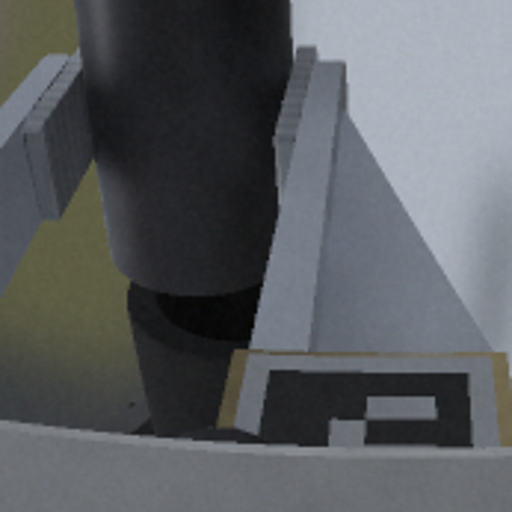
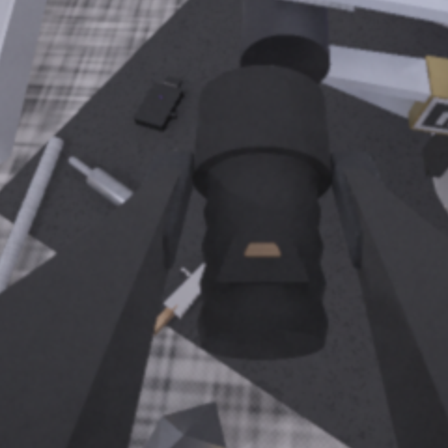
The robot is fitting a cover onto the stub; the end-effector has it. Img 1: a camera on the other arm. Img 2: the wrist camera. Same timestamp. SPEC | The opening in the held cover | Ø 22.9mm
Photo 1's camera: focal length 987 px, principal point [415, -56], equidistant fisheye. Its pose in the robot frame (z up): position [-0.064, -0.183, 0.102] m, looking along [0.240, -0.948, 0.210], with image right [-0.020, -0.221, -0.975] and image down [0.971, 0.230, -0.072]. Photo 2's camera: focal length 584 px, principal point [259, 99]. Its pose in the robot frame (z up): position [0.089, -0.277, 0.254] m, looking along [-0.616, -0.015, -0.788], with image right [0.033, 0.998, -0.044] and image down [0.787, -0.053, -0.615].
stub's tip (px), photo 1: [205, 238]
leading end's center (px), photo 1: [246, 285]
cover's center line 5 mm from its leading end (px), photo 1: [250, 316]
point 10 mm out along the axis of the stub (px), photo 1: [213, 306]
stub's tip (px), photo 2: [285, 66]
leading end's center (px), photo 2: [262, 104]
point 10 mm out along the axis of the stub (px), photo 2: [285, 98]
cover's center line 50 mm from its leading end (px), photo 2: [262, 321]
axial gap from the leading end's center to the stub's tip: 10.3 mm
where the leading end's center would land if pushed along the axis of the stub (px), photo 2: [262, 71]
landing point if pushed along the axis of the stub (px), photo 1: [239, 216]
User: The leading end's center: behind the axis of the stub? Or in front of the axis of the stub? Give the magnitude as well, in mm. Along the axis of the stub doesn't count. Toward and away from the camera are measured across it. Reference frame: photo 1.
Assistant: behind, 4.1 mm
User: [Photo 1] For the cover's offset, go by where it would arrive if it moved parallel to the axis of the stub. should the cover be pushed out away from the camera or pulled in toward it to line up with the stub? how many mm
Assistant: pulled in toward the camera, 4.1 mm
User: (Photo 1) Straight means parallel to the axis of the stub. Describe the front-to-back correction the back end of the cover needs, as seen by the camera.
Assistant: Leaning away from the camera
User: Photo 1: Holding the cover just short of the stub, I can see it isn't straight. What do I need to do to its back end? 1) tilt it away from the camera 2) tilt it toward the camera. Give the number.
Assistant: 1
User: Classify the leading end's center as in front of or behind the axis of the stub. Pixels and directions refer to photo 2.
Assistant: behind
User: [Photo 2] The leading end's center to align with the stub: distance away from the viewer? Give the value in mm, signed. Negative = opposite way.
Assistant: -2.2
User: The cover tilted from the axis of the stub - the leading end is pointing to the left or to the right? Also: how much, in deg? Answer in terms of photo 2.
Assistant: left, 1°
